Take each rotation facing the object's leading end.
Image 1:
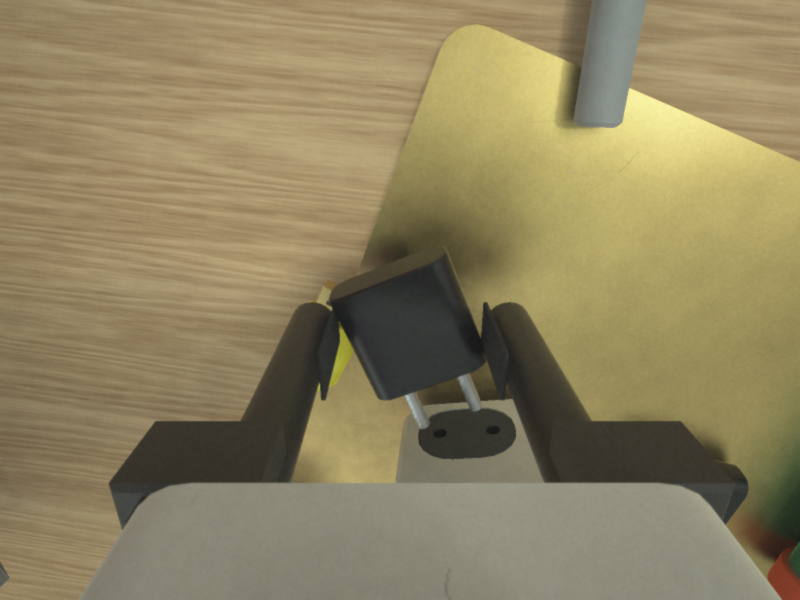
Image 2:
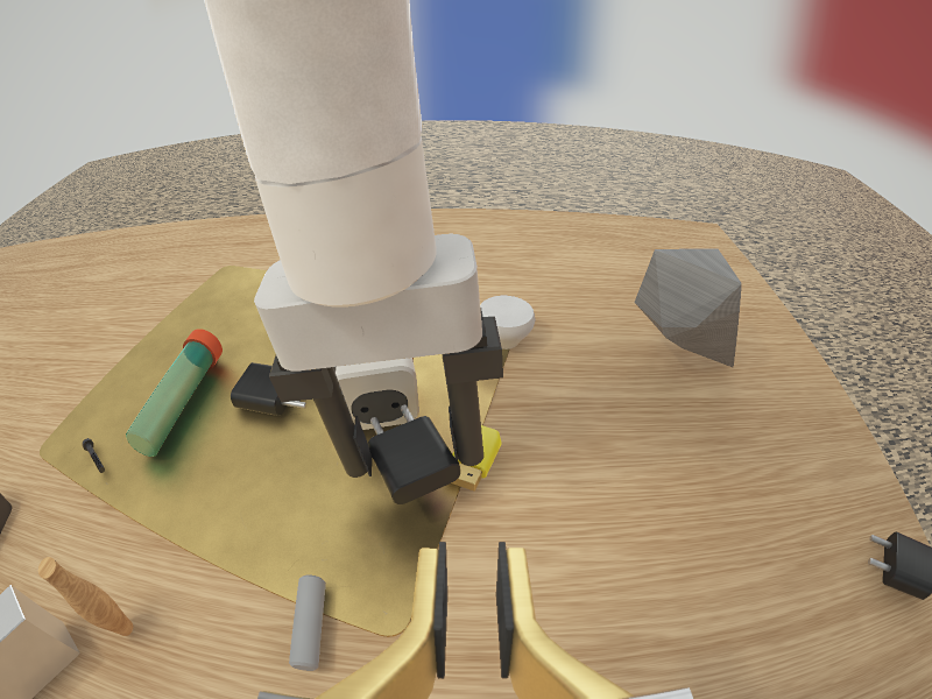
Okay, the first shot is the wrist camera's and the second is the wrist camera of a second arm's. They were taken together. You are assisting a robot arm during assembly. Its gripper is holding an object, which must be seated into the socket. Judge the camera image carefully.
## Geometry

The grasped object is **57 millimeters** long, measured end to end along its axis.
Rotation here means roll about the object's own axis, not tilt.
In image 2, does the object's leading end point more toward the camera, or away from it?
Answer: Away
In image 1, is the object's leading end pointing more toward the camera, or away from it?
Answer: Away
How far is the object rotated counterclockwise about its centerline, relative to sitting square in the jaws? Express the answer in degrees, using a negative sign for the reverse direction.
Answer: 0
